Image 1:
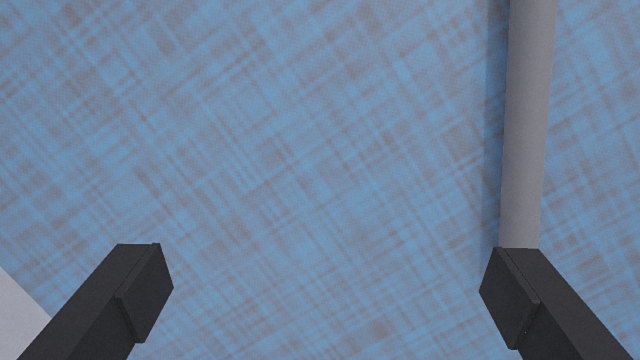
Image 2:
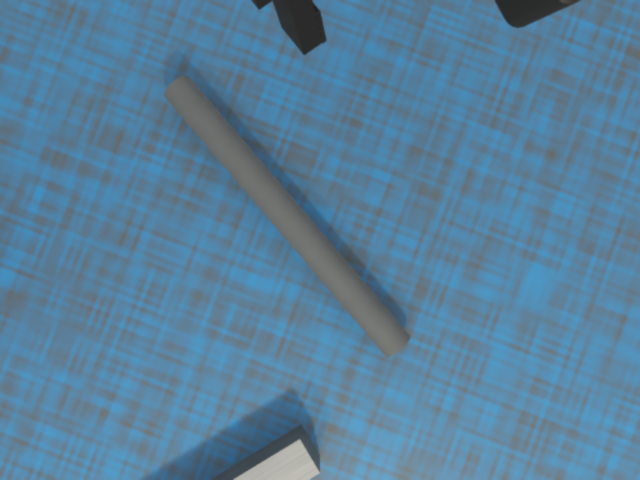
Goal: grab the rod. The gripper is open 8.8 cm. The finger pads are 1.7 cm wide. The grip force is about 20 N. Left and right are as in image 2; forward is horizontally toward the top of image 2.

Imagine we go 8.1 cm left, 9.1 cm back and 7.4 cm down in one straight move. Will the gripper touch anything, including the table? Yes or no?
No
